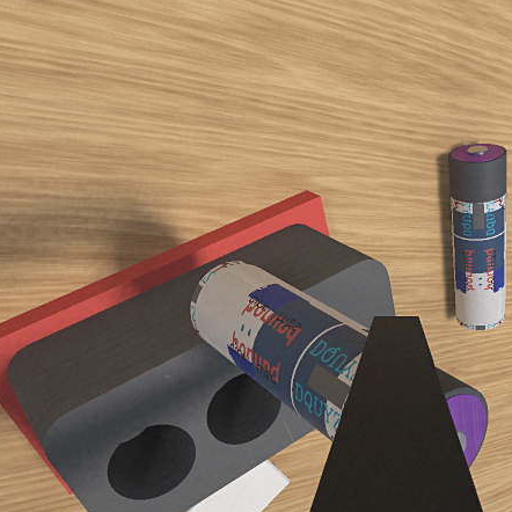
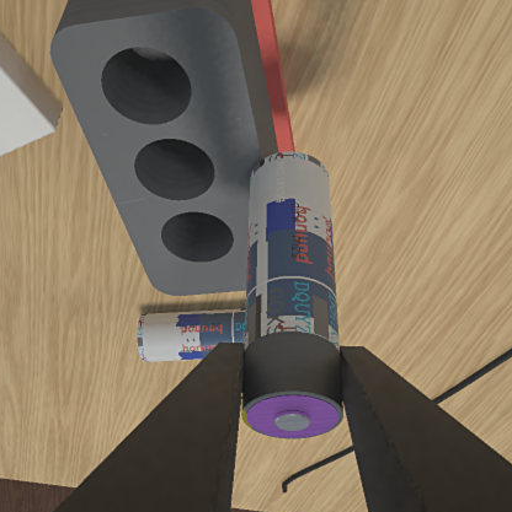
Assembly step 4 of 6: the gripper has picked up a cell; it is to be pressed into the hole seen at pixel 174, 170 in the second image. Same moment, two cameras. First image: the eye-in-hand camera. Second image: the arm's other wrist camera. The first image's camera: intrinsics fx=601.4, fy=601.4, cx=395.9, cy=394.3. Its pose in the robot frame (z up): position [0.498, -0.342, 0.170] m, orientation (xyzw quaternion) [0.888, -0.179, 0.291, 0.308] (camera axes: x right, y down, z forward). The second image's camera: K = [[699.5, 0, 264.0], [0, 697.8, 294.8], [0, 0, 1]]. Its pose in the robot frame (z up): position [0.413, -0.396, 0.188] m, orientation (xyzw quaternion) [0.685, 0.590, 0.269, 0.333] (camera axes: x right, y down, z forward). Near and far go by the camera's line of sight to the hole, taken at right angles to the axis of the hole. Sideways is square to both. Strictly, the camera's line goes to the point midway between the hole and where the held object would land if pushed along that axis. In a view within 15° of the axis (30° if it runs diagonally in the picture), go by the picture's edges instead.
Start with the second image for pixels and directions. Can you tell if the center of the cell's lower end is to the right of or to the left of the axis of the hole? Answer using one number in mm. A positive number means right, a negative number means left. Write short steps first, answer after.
Tip at [289, 180], hole at [174, 170]
Gap along the axis ≈ 1.8 mm
Pushed straight in, it lands at [289, 176]
Its miss has a component of 115.1 px right
Scale that way ≈ 3.75 px/mm
Offset = 115.1 / 3.75 = 30.7 mm
Answer: 30.7

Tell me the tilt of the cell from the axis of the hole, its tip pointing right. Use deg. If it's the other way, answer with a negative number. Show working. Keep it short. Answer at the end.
Tip at [289, 180]
50 mm back along its center line: [291, 337]
If it were straight, that would be at [289, 332]
The difference has a component of 3.1 px right
At about 4.49 px/mm, that's 3.1 / 4.49 = 0.7 mm
Its back end leans asin(0.7 / 50) = 1° that way, so its tip points left
Answer: -1

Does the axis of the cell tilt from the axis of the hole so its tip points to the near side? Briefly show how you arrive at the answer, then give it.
If it were straight, the cell would be seen about 41° from end-on
It's seen about 44° from end-on
Its back end leans 44 - 41 = 3° to the far side, so its tip points to the near side
Answer: Yes
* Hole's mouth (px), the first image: [245, 409]
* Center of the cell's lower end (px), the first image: [232, 304]
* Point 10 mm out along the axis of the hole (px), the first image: [264, 427]
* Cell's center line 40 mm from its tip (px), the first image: [334, 373]
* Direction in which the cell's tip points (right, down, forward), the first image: [-0.66, -0.42, 0.63]
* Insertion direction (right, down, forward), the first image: [-0.63, -0.44, 0.64]
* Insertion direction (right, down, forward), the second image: [0.02, -0.77, 0.63]
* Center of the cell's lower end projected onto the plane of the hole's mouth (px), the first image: [229, 302]

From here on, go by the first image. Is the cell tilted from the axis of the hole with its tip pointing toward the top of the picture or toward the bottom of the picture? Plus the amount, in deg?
Down, 2 degrees

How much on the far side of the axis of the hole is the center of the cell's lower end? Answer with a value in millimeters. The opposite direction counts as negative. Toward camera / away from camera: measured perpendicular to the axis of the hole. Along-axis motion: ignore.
-25.6

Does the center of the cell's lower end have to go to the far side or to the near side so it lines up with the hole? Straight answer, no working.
Far side
